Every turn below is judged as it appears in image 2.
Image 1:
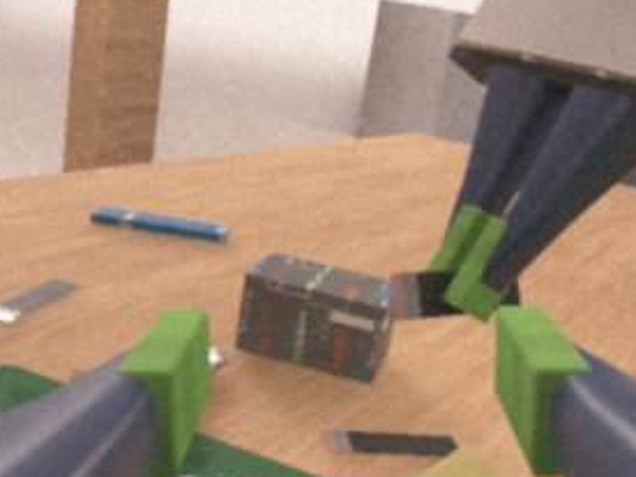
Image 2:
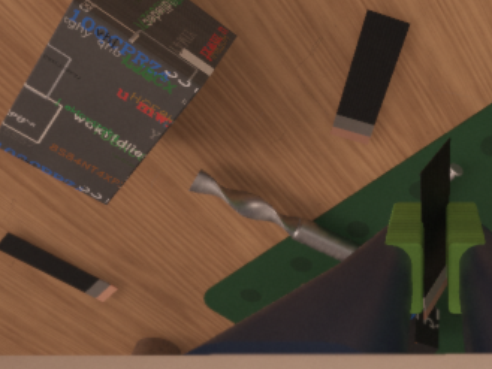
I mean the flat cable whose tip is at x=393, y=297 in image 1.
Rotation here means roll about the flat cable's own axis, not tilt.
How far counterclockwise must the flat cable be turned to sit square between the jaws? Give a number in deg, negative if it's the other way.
27
